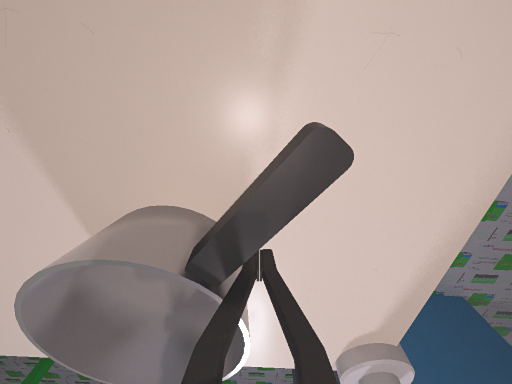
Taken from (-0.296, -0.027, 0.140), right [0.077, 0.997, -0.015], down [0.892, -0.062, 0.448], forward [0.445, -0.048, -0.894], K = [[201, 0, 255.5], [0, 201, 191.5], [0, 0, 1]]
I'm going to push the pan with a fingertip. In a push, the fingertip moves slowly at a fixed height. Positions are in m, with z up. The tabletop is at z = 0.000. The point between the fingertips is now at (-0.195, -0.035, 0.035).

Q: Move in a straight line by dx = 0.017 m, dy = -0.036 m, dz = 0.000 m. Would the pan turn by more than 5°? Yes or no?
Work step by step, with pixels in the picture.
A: The push goes from (259, 254) to (212, 274).
In the picture, it goes mostly left.
The center of mass is at (168, 283). Projected to the push's height, it's at (164, 293).
The push's line passes through the center of mass.
Pushing left, through the center of mass, slides it with almost no turn.
Answer: No
